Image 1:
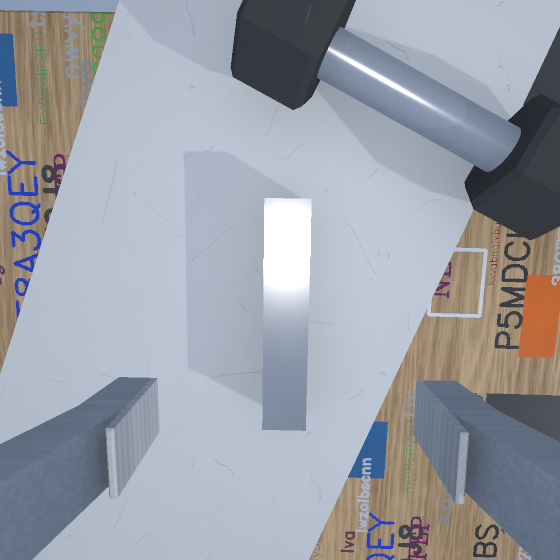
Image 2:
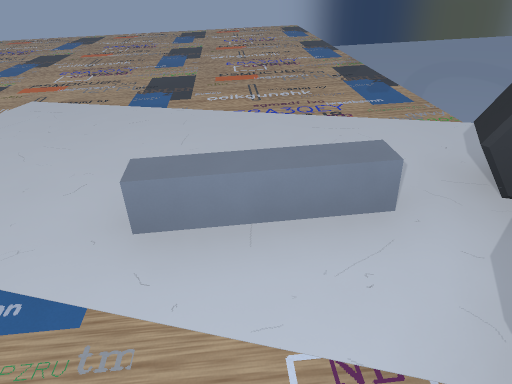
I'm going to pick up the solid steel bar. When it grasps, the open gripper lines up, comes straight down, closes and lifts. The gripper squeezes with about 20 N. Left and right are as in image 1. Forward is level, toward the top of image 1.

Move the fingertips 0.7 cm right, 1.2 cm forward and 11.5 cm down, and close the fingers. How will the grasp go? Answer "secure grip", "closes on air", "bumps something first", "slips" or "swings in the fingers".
secure grip
